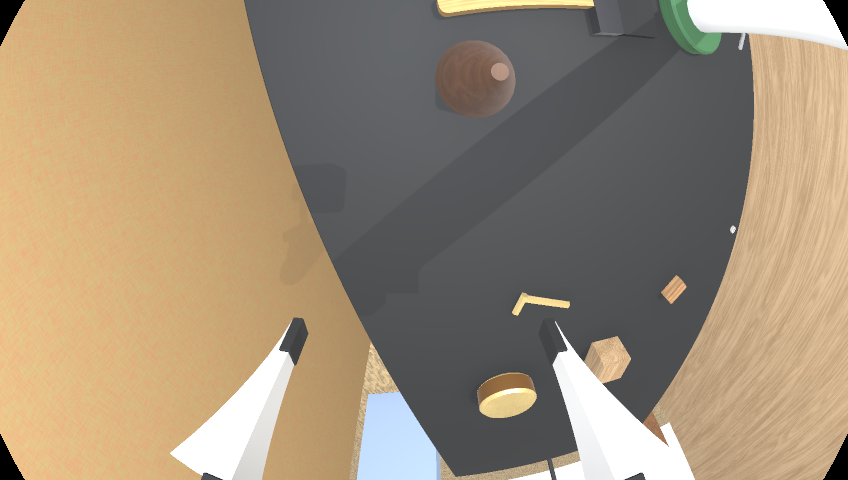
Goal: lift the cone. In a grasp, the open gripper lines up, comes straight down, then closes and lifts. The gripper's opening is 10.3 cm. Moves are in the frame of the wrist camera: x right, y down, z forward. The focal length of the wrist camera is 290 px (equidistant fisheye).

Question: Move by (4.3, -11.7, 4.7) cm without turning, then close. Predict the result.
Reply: The fingers miss it, and close on air.

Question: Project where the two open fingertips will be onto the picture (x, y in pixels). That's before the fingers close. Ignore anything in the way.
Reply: (410, 110) and (567, 120)

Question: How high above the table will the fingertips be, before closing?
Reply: 5.3 cm
